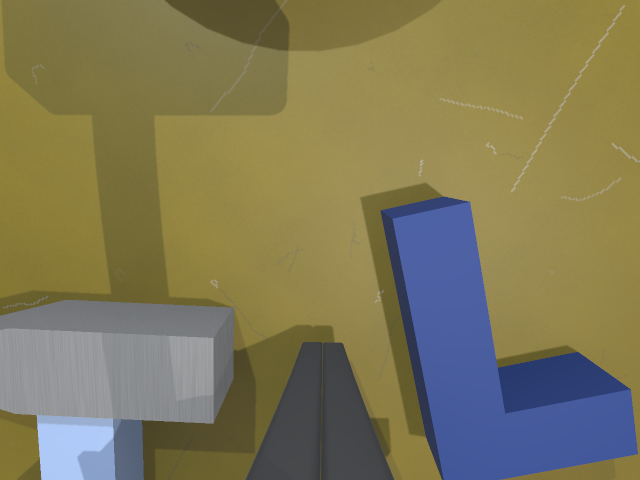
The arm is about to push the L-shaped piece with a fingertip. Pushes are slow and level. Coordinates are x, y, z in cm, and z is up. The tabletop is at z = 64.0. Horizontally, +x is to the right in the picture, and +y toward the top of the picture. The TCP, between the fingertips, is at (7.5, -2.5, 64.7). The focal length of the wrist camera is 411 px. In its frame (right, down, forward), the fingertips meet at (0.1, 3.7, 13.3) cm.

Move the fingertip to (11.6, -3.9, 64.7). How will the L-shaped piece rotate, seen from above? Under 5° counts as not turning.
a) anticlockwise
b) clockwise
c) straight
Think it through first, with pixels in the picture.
The push goes from (322, 353) to (447, 394).
In the picture, it goes mostly right.
The center of mass is at (476, 359). Projected to the push's height, it's at (471, 352).
The push's line passes below the center of mass.
Pushing right, below the center of mass, turns it counterclockwise.
Answer: a

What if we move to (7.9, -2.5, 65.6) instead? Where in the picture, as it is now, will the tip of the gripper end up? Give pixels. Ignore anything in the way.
(336, 365)

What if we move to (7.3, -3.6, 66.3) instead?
(316, 414)

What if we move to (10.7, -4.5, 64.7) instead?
(419, 410)

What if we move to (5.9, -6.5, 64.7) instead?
(276, 465)
